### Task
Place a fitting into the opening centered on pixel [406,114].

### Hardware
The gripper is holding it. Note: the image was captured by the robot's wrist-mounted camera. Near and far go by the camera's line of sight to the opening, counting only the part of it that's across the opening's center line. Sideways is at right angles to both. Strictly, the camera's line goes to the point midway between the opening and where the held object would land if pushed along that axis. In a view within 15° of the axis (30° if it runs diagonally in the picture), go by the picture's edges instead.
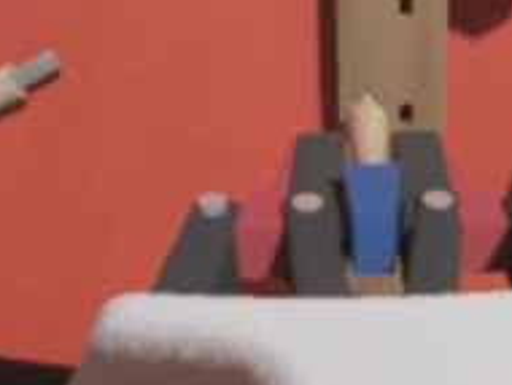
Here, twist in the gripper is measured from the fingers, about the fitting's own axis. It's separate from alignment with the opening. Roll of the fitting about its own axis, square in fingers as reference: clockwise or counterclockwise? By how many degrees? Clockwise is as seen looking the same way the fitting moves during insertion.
Can't tell exactly from this view: probably between 12 deg clockwise and 20 deg counterclockwise. I'd look again from closer, or from another side.
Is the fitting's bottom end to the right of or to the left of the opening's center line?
Left
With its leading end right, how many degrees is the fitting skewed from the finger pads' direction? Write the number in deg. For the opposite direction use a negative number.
0
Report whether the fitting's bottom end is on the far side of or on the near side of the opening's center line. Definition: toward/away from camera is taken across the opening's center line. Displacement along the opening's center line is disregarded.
Near side
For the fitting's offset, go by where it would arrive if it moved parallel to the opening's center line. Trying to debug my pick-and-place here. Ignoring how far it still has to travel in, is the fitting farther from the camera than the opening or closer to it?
Closer
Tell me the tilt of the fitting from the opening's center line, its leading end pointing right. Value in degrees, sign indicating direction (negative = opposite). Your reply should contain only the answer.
+6
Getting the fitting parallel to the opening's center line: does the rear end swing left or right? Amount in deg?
Right, 6 deg
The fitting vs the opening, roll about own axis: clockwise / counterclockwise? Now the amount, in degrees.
Can't tell exactly from this view: probably between 20 deg clockwise and 12 deg counterclockwise. A closer look or another angle would help.
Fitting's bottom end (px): (365, 105)
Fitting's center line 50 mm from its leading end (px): (371, 194)
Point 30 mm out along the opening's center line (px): (432, 157)
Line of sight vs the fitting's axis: 18 deg
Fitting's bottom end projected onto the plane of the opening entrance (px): (358, 90)
